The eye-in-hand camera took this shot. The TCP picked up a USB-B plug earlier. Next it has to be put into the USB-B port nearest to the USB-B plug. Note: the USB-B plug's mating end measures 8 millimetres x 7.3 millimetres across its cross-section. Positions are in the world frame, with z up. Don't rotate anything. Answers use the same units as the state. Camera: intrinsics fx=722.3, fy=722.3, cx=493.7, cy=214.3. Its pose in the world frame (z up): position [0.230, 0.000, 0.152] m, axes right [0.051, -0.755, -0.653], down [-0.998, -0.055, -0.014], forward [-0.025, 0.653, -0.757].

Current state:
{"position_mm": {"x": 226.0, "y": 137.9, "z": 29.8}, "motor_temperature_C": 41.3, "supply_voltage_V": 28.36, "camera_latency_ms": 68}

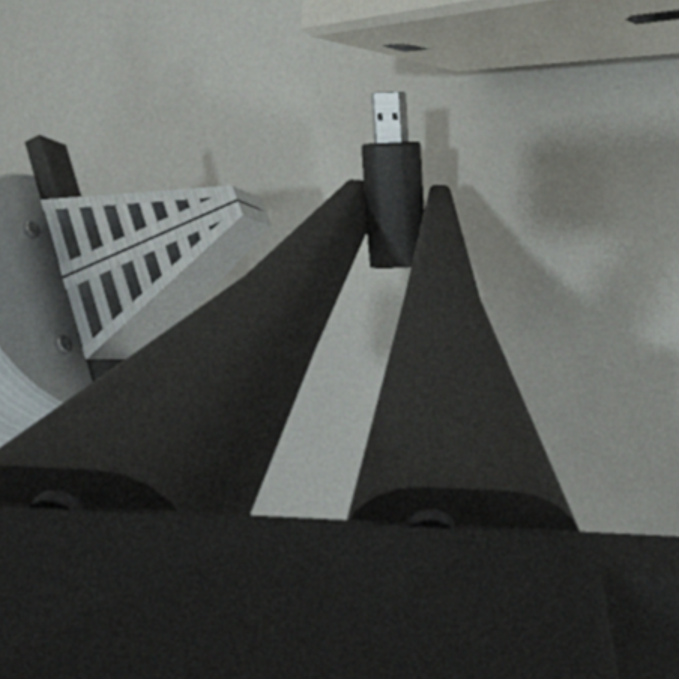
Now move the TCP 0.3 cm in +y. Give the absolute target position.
{"x": 226.0, "y": 140.9, "z": 29.8}
